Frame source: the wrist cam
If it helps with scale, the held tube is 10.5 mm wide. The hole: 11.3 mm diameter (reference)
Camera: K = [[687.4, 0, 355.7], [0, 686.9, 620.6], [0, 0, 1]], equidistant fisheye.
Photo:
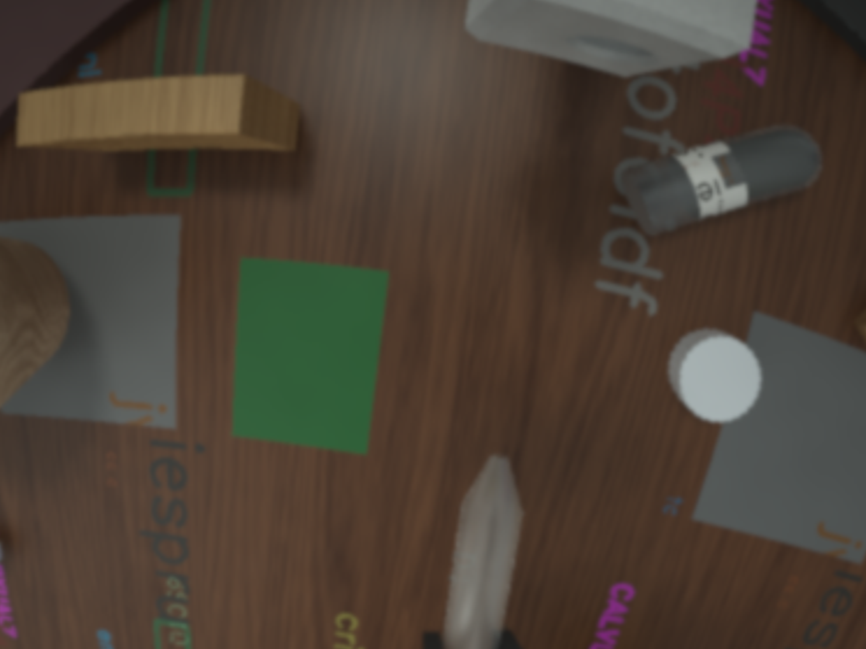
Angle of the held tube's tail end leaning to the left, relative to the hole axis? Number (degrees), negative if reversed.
-5

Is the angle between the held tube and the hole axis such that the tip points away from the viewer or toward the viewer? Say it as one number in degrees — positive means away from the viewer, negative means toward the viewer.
7

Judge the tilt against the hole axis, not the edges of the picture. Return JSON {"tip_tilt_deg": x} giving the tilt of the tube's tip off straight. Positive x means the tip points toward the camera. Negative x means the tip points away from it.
{"tip_tilt_deg": -7}
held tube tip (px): [499, 455]
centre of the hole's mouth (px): [613, 50]
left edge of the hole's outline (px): [573, 42]
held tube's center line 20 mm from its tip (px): [483, 563]
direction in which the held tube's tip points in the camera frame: [0.06, -0.87, -0.50]
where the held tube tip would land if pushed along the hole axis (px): [579, 46]
